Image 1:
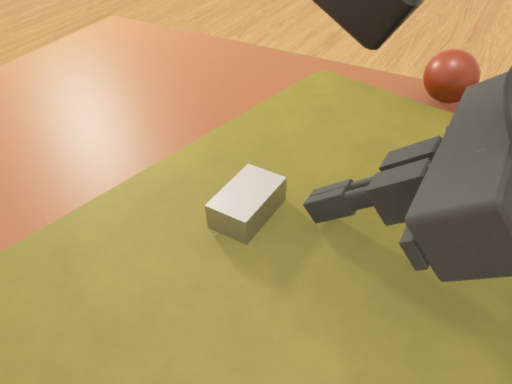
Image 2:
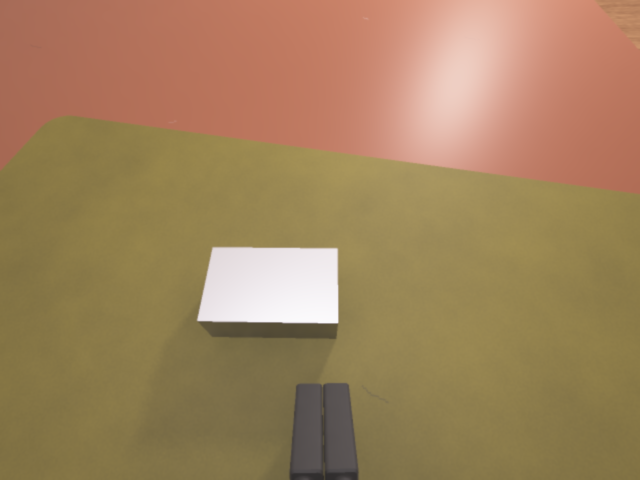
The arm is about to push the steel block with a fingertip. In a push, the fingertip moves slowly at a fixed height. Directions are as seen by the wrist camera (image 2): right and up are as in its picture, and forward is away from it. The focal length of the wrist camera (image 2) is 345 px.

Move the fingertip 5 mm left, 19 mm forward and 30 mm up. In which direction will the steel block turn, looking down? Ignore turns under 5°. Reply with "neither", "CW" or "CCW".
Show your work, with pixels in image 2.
The push goes from [322, 401] to [308, 295].
In image 2, it goes mostly up.
The center of mass is at [274, 293].
The push's line passes right of the center of mass.
Pushing up, right of the center of mass, turns it counterclockwise.
Answer: CCW
